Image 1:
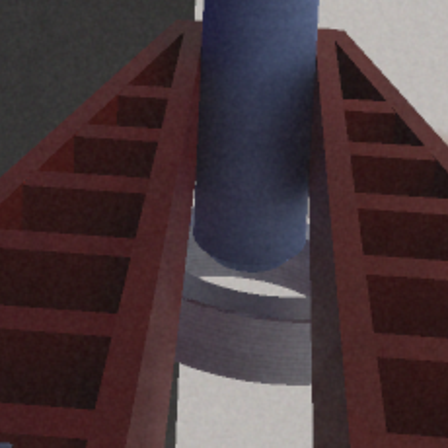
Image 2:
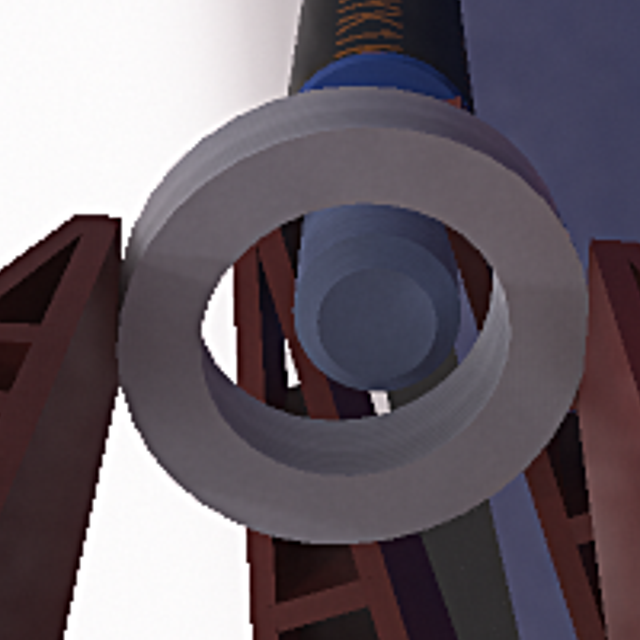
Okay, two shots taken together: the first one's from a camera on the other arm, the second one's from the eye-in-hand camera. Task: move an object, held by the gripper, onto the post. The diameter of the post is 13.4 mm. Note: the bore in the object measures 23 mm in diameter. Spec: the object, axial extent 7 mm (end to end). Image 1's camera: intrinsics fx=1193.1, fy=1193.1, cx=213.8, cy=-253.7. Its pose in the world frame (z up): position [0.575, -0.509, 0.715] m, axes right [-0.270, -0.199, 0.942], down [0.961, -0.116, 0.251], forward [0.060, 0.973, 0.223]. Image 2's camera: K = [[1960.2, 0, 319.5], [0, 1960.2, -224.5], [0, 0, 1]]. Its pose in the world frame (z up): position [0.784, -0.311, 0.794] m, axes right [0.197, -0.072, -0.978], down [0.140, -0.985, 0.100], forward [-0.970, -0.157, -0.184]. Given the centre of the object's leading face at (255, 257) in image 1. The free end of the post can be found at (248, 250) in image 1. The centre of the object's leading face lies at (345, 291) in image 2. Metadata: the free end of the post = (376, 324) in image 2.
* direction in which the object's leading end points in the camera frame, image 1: [0.14, -0.99, 0.06]
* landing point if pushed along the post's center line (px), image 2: (346, 273)
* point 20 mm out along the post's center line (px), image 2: (375, 450)
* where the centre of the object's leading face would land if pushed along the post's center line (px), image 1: (257, 231)
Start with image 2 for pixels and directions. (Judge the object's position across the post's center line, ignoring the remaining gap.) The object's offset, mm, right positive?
-3 mm
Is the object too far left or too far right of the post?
left
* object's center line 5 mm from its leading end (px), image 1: (250, 298)
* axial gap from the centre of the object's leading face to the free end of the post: 3 mm
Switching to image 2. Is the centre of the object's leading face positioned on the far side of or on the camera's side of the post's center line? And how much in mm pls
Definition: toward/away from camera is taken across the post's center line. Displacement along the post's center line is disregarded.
camera's side, 4 mm
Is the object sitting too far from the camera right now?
No
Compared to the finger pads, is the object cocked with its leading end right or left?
left
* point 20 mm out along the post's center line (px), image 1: (240, 407)
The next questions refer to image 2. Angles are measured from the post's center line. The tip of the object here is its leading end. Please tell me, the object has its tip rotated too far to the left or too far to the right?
Too far to the left.
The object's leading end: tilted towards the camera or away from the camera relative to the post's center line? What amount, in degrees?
towards, 8°
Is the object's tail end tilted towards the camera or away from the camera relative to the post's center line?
away
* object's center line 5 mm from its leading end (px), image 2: (353, 328)
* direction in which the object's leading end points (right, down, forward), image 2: [-0.10, -0.29, 0.95]
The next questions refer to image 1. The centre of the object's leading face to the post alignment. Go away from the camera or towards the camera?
towards
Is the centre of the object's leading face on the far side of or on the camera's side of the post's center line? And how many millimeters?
far side, 5 mm
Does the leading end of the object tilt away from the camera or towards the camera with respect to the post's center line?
away
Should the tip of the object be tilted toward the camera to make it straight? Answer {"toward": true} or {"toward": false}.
{"toward": true}
